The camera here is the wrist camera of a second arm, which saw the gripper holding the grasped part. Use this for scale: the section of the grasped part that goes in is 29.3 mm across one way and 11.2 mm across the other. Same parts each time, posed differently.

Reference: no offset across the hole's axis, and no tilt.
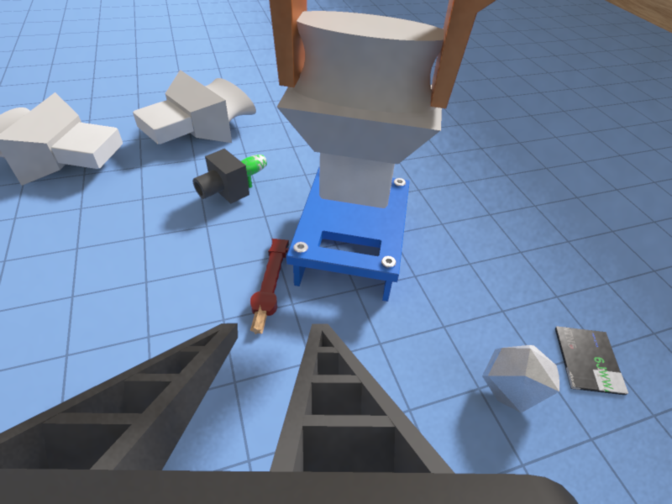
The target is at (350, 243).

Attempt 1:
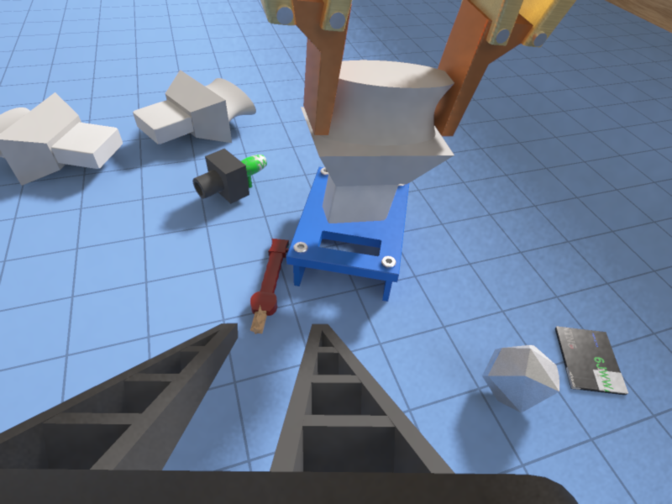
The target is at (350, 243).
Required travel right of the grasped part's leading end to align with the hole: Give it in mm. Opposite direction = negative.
-0.6

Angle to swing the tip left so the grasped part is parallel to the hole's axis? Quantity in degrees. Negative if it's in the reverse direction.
-7.4

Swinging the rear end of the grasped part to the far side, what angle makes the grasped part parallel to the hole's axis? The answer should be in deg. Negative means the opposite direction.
0.8

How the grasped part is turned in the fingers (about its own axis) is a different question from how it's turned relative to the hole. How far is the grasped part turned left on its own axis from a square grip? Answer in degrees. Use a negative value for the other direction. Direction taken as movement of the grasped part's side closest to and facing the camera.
0.0

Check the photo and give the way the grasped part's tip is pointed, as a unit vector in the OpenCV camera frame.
[-0.19, 0.65, 0.74]

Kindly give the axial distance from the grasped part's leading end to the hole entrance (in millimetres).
12.0 mm

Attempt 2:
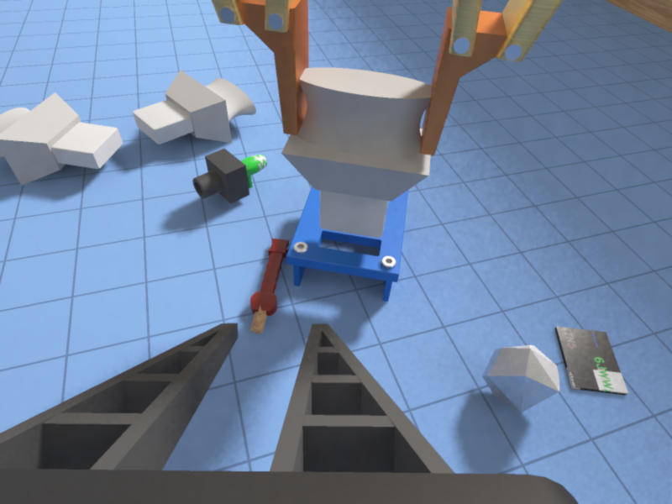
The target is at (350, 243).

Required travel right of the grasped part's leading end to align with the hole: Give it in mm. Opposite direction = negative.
-0.2

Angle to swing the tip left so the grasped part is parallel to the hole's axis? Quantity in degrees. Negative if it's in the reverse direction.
0.0

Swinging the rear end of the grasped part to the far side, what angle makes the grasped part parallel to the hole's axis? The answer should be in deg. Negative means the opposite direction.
0.0

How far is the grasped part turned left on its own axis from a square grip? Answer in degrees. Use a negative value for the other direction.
0.0

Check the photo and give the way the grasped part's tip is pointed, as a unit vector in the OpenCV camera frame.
[-0.06, 0.68, 0.73]

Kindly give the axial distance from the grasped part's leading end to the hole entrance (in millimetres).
9.4 mm

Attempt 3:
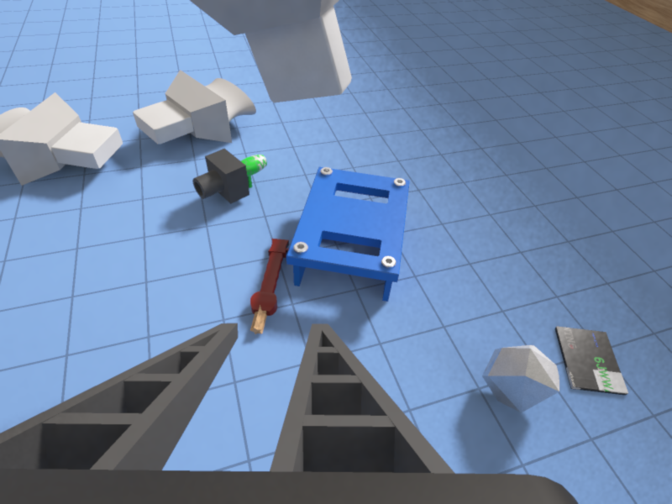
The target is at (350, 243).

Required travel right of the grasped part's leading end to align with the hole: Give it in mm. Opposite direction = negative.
18.9

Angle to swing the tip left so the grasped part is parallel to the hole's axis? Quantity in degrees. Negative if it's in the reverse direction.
18.6

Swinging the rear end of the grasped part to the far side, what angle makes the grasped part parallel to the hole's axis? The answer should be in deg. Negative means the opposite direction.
-5.9

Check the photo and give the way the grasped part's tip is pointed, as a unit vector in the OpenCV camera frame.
[0.26, 0.73, 0.64]

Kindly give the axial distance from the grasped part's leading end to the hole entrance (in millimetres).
72.5 mm

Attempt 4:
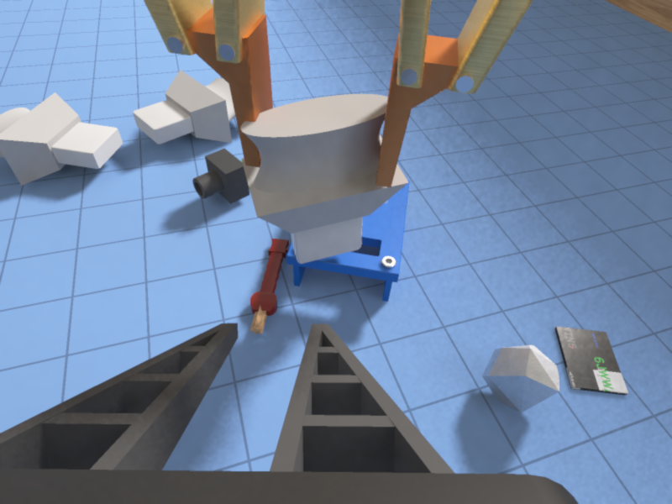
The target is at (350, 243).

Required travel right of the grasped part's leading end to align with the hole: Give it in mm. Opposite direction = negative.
10.5

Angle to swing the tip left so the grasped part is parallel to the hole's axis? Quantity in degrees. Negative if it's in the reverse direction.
3.3

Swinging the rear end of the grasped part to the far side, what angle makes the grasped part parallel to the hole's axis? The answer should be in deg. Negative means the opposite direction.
5.1

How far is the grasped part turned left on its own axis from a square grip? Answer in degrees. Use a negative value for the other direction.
-27.7

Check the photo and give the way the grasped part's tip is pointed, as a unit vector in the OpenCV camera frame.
[0.00, 0.61, 0.79]

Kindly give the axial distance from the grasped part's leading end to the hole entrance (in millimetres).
7.0 mm

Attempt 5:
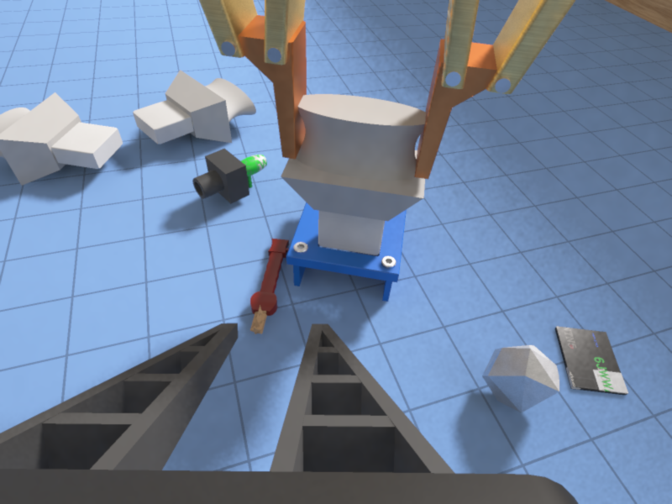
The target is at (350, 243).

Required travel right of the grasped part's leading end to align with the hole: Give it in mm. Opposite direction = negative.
0.0

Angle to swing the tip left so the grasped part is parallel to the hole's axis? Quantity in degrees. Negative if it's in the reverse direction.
0.2

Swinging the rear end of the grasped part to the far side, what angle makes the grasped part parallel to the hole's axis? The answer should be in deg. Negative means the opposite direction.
-0.3

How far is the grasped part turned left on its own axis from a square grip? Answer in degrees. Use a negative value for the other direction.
0.0

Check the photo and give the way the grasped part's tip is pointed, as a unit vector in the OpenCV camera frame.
[-0.06, 0.68, 0.73]

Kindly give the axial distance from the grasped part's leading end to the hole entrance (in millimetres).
0.2 mm

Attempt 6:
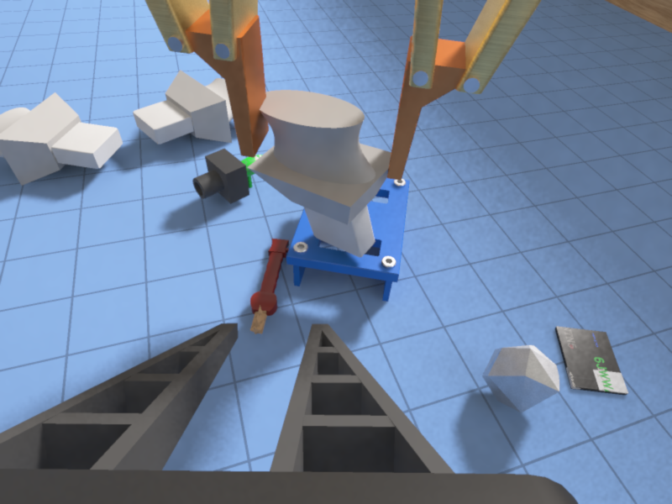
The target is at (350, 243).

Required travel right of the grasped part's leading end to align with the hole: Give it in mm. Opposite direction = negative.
2.9

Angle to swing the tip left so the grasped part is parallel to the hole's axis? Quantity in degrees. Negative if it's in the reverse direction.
15.0

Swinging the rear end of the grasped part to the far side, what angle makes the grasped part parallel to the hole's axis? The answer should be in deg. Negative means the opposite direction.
2.0

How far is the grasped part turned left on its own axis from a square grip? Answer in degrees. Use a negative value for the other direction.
28.5

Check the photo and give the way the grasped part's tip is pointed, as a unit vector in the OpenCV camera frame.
[0.20, 0.65, 0.73]

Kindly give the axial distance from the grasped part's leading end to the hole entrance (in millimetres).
3.9 mm

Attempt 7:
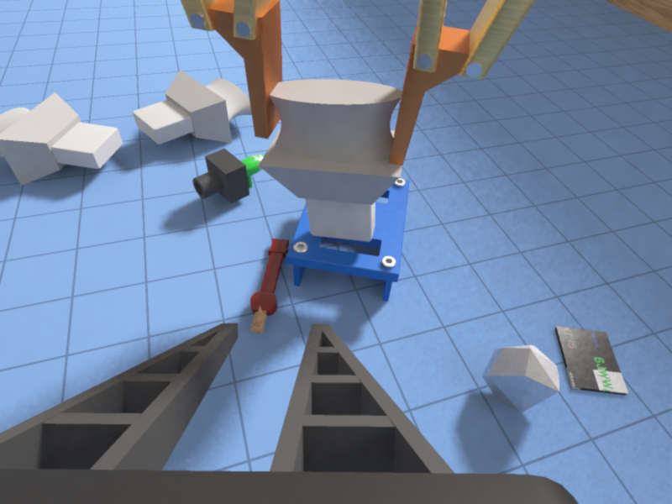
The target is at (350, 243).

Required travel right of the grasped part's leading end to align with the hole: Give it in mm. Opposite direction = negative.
3.8

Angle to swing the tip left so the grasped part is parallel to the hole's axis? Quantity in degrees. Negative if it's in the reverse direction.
6.7

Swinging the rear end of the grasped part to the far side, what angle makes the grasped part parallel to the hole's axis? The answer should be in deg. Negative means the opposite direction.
-0.3

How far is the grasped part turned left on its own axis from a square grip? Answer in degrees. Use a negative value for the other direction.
-0.1

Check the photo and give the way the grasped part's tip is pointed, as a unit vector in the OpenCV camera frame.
[0.05, 0.69, 0.72]

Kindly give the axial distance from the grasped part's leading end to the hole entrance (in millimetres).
5.1 mm
